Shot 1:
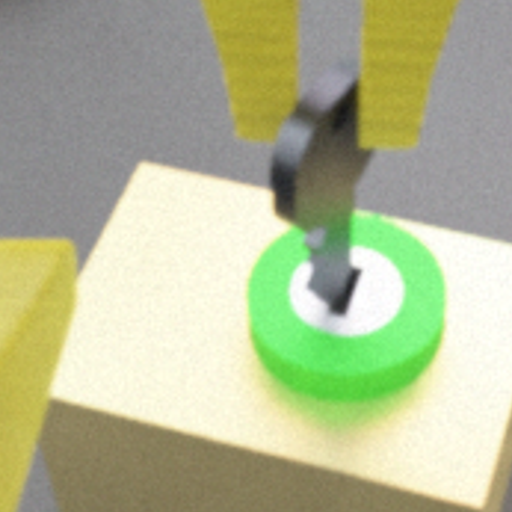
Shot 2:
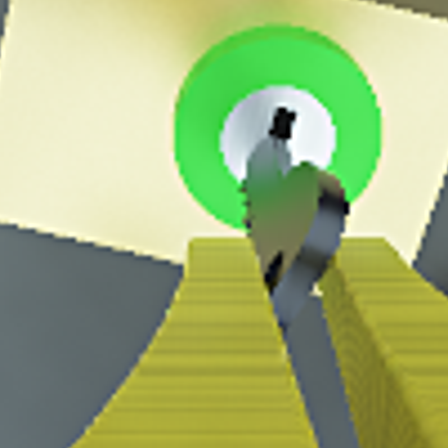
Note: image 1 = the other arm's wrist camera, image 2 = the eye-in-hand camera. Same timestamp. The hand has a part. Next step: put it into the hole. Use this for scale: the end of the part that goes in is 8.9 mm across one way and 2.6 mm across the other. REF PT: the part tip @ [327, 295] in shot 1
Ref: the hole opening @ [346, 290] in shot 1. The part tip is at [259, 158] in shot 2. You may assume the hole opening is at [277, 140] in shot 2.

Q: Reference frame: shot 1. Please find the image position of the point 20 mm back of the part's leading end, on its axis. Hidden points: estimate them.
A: [327, 197]

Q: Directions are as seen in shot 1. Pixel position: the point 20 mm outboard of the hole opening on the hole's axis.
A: [345, 193]

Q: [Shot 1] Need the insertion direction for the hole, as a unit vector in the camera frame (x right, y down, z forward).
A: [0.01, 0.65, 0.76]

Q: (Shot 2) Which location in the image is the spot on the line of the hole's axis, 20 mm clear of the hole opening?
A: [291, 198]

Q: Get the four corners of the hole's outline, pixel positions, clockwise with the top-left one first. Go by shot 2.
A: [277, 106], [298, 111], [278, 174], [257, 169]

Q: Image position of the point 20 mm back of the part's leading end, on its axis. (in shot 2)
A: [273, 218]

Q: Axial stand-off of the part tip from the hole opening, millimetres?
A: 1 mm

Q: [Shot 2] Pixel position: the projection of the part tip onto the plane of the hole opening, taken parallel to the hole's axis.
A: [258, 155]

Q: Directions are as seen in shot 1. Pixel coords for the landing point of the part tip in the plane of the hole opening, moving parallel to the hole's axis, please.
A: [327, 301]

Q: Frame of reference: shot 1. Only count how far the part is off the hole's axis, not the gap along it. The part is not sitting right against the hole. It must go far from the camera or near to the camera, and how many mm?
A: Far from the camera, by 2 mm.

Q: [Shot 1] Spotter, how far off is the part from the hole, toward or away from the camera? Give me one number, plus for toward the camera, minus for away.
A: +2 mm

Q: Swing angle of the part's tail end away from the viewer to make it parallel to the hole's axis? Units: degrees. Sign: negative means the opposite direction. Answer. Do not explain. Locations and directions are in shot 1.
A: 0

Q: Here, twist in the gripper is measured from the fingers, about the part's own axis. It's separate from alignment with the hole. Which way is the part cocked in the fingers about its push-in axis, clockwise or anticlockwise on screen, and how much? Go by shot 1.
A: clockwise, 29°

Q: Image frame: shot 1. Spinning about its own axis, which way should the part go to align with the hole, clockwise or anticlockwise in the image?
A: It should go anticlockwise.

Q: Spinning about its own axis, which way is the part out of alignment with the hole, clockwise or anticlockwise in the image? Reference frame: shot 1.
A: It's out clockwise.

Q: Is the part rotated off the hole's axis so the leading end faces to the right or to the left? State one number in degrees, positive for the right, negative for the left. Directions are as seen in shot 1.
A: -1
